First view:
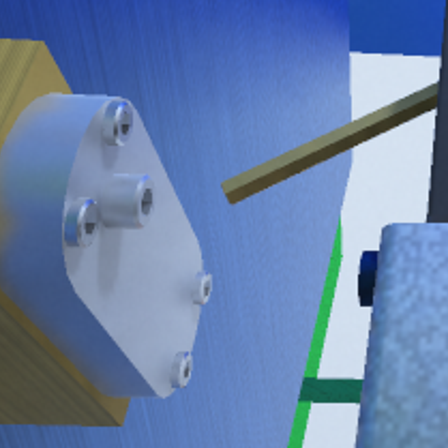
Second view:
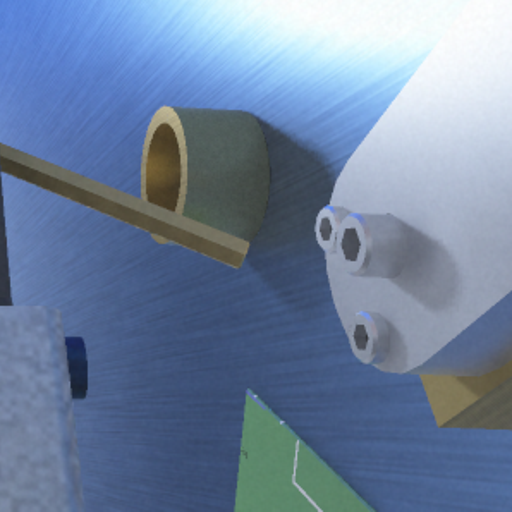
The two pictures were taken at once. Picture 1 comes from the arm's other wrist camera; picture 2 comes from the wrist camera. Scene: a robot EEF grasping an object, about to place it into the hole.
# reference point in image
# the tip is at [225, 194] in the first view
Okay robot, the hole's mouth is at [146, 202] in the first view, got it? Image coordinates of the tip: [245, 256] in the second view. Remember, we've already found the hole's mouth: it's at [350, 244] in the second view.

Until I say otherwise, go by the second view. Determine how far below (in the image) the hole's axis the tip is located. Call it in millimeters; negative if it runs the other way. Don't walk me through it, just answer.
1.7
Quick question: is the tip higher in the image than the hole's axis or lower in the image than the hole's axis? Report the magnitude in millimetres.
lower, 1.7 mm
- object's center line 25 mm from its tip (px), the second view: [26, 167]
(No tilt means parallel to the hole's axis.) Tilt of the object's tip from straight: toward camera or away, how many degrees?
Toward, 22°
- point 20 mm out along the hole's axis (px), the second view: [160, 235]
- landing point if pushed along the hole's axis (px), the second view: [338, 260]
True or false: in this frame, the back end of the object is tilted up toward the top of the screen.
True
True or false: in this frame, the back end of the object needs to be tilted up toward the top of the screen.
False
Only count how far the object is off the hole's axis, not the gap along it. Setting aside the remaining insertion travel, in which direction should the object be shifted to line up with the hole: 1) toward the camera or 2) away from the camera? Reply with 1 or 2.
1
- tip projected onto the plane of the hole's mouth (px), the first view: [139, 190]
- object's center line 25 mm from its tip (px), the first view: [415, 105]
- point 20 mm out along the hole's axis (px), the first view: [312, 208]
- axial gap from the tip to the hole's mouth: 10.1 mm
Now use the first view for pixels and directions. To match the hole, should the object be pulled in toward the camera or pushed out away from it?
Pushed out
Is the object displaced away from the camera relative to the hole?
No
